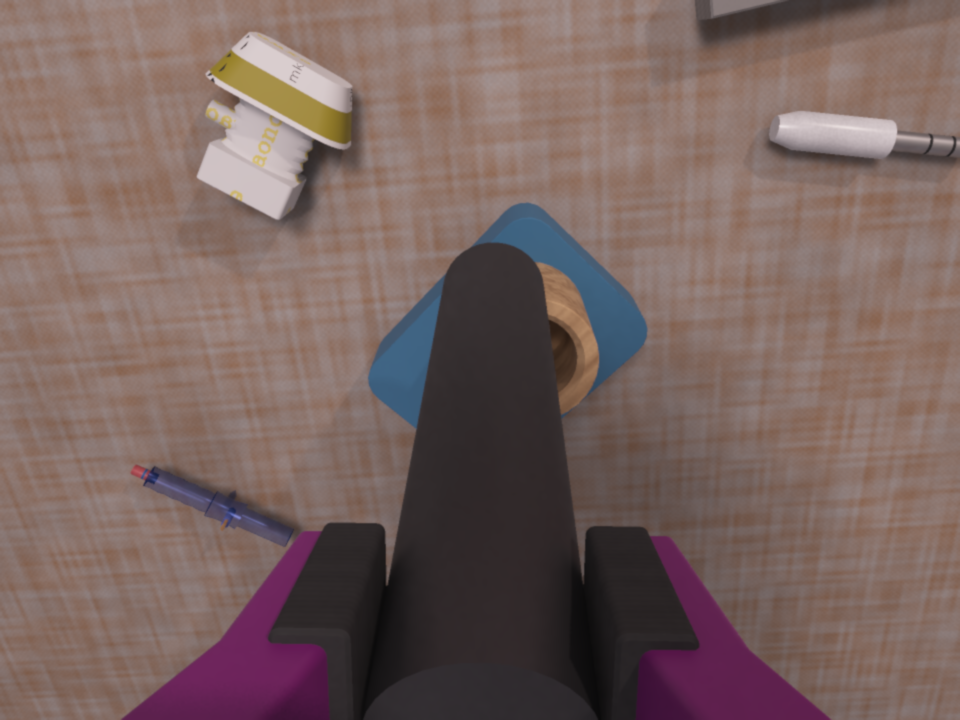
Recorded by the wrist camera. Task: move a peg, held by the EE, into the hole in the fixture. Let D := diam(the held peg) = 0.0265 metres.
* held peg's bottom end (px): (493, 290)
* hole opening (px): (530, 363)
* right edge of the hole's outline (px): (578, 360)
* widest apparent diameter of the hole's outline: 94 px
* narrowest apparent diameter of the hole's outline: 85 px
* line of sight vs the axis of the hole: 24 degrees
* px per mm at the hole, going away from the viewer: 3.2
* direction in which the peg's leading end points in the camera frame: [0.03, -0.48, 0.88]
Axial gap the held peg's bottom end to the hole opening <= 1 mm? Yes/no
no
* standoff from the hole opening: 8.1 mm
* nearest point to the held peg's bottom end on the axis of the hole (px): (532, 375)
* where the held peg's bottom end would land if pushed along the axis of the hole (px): (493, 281)
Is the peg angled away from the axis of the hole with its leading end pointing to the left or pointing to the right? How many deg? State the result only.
1 degree right
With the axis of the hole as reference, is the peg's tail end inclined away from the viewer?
yes
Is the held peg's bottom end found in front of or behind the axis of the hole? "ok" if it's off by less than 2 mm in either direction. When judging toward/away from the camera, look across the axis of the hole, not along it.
in front
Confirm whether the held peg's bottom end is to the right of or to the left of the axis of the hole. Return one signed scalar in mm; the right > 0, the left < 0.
-8.9
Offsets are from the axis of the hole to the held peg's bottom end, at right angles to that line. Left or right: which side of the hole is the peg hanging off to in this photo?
left
